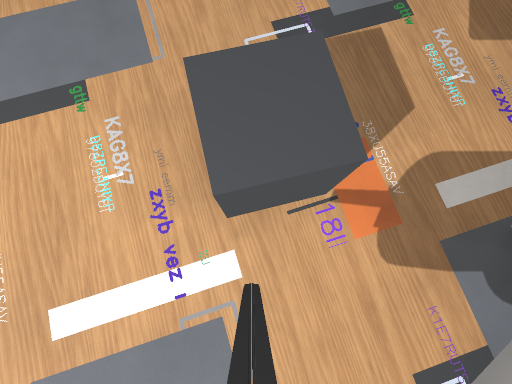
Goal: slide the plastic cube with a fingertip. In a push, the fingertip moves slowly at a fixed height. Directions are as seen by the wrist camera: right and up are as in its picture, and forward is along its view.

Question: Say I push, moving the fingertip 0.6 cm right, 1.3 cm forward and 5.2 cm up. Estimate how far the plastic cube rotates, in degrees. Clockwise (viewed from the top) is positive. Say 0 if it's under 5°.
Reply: 0

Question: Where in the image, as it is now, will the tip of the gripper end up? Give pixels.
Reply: (267, 153)

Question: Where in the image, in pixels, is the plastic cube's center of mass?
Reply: (267, 138)

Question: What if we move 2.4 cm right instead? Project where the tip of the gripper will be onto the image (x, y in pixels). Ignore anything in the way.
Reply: (314, 288)

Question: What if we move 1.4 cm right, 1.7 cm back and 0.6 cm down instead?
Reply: (294, 325)
